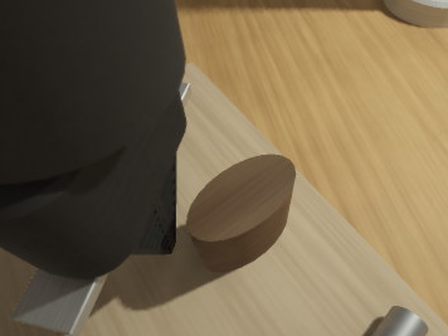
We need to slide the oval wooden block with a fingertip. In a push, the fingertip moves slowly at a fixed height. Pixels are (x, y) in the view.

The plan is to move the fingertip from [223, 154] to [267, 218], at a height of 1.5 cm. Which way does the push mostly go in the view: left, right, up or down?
down

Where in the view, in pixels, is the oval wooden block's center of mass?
[244, 215]

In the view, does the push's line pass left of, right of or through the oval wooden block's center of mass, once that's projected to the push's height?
Right of it

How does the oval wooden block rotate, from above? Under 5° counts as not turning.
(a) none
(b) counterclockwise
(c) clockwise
c
